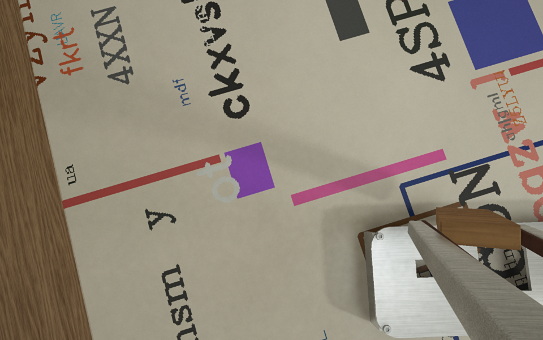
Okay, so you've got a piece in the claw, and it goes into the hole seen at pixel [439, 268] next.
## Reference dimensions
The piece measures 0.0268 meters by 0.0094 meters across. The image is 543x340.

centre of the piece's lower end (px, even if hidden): (461, 216)
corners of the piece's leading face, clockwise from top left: (436, 207), (487, 210), (487, 224), (436, 221)
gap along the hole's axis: 6.4 mm
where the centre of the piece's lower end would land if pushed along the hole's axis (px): (455, 215)
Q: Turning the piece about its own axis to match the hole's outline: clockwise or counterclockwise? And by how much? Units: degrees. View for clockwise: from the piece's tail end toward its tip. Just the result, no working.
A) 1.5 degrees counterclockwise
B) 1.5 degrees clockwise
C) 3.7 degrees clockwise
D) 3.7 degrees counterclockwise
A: D
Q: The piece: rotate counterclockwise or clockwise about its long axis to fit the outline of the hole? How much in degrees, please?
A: 3.7 degrees counterclockwise
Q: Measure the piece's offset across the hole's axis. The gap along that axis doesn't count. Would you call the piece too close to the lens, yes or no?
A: No
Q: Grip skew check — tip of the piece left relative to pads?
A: no
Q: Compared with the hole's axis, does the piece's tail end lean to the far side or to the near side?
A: near side
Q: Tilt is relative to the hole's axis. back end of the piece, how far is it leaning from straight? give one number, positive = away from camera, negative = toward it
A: -25.9°
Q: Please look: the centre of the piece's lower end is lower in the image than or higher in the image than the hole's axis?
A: higher
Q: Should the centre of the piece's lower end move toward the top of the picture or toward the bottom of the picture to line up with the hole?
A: down
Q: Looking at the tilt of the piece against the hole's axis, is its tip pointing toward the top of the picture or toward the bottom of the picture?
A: up
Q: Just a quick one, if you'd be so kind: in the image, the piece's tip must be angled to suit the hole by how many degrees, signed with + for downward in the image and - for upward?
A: +9.2°
